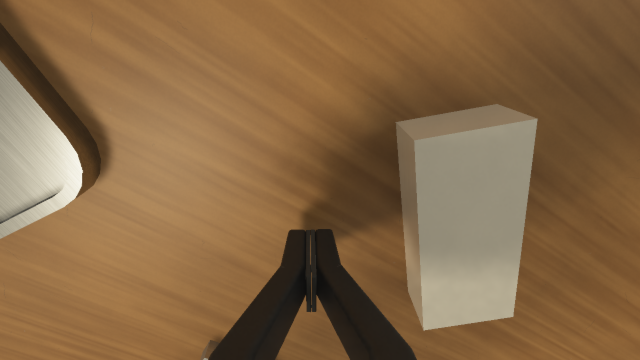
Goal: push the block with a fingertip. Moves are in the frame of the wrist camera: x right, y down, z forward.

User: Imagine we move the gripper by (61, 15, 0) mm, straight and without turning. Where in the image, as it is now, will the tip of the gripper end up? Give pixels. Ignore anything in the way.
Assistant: (430, 274)

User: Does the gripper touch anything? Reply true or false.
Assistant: true
